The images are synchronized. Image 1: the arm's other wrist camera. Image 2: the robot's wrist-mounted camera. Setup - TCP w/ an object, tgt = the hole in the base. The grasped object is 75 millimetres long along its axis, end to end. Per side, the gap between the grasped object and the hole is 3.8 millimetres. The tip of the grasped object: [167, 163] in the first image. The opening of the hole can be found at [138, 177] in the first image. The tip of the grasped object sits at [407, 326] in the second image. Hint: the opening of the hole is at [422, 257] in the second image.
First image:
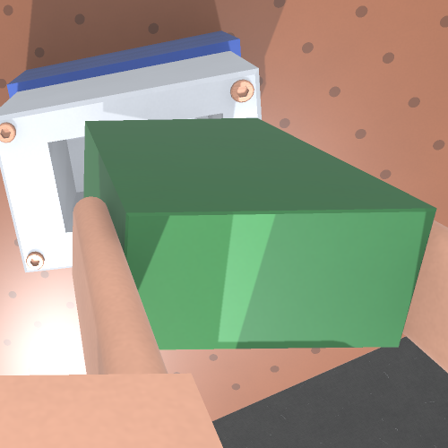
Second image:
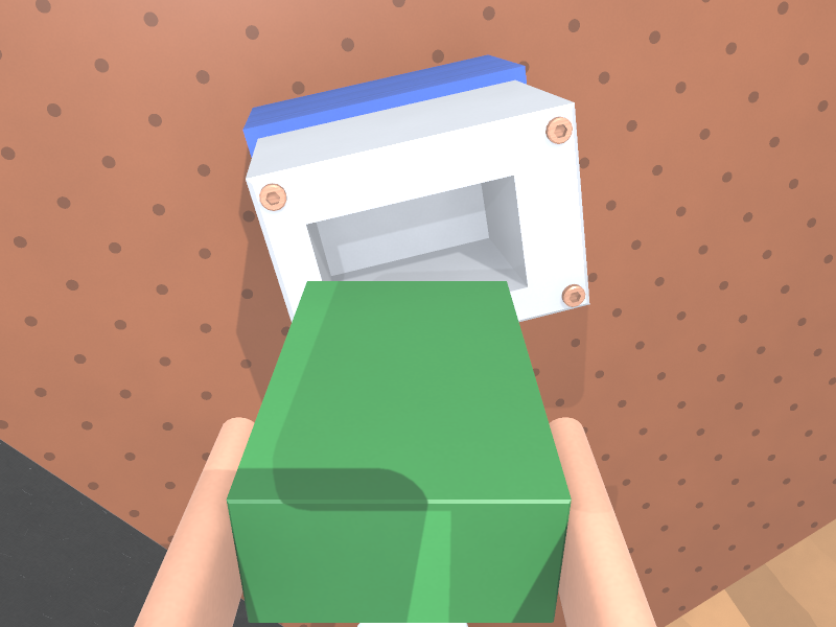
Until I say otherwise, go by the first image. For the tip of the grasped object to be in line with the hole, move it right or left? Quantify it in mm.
9.0 mm left

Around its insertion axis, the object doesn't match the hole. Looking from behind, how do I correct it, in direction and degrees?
Counter-clockwise by 11°

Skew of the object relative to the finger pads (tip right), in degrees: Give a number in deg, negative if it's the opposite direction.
0

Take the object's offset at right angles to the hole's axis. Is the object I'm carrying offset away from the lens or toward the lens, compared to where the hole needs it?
It's offset toward the lens.

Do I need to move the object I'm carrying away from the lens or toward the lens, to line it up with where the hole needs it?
I need to move it away from the lens.

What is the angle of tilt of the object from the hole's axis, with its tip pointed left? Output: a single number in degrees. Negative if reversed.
9

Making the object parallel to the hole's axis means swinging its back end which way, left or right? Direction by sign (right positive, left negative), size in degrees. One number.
-9
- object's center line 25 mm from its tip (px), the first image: [189, 189]
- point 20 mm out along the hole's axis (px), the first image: [139, 197]
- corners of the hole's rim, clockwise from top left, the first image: [47, 142], [222, 113], [230, 211], [65, 232]
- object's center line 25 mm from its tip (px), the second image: [405, 381]
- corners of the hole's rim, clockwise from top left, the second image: [305, 224], [514, 175], [527, 287], [337, 334]
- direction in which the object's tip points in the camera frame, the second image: [0.00, -0.46, 0.89]
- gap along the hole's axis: 19.5 mm
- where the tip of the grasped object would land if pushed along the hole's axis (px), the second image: [397, 295]
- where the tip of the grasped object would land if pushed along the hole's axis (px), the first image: [163, 145]

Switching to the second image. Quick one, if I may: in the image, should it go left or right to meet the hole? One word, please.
right
